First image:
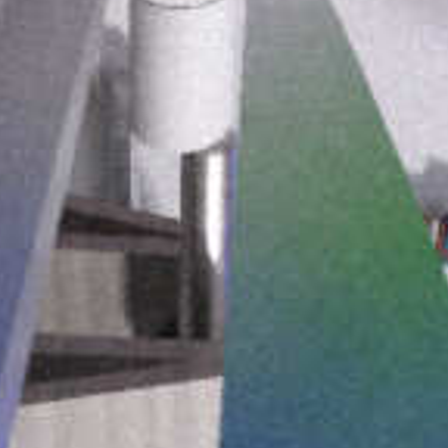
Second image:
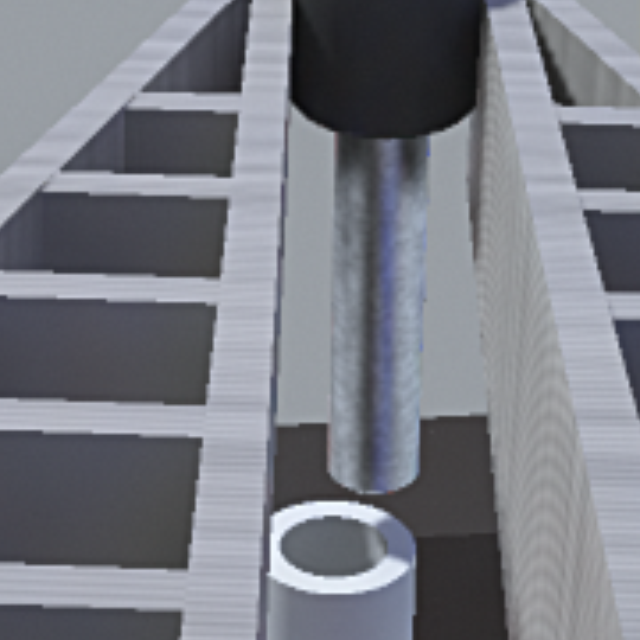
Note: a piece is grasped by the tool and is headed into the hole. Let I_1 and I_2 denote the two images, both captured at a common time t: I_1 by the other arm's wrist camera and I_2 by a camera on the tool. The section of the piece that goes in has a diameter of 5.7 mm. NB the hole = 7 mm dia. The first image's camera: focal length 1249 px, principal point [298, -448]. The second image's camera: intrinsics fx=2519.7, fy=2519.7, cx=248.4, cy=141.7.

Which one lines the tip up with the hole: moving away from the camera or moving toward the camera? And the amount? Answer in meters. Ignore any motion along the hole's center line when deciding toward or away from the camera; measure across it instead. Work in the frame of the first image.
Toward, 0.0023 m
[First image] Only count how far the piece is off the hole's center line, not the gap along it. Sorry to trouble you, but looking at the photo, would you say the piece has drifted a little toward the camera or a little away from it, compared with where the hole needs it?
away
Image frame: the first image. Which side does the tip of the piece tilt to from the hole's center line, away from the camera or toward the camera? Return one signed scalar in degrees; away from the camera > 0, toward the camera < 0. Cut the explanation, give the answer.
0
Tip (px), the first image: [209, 135]
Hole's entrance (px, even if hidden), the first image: [180, 117]
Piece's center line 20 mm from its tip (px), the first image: [205, 299]
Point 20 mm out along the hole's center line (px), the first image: [178, 286]
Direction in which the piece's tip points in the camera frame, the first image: [0.03, -0.98, -0.21]
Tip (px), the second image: [372, 472]
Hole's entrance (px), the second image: [333, 546]
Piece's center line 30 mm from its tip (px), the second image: [385, 40]
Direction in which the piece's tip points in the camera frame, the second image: [0.00, 0.91, 0.42]
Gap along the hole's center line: 0.0038 m
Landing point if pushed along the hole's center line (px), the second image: [371, 522]
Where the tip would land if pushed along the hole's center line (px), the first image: [209, 102]
